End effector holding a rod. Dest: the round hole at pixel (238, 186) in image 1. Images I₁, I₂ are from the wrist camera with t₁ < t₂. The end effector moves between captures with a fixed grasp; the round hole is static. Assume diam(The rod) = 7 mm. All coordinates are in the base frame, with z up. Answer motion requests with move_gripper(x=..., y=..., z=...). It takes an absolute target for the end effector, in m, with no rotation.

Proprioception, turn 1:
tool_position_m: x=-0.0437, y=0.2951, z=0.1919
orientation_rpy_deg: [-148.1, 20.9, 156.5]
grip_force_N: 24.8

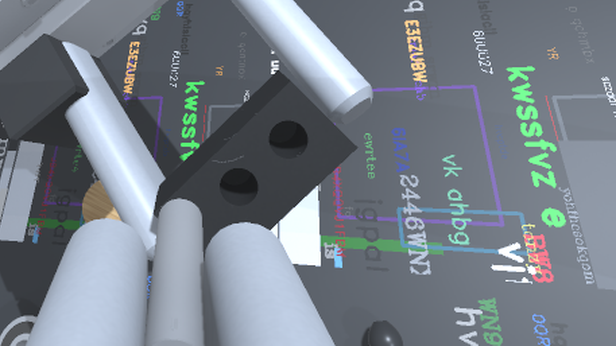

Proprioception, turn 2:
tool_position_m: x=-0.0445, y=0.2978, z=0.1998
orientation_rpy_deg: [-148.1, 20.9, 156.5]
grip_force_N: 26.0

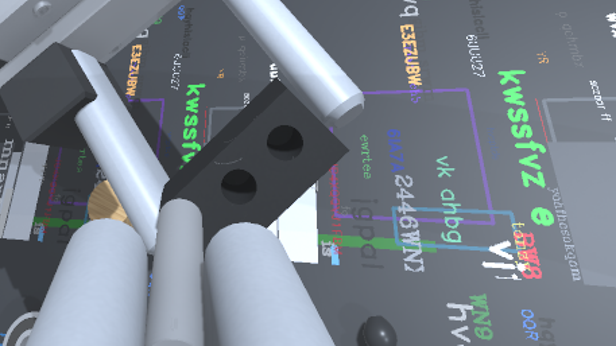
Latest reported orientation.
[-148.1, 20.9, 156.5]

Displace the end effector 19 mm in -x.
move_gripper(x=-0.0635, y=0.2978, z=0.1998)

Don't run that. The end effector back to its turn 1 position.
move_gripper(x=-0.0437, y=0.2951, z=0.1919)
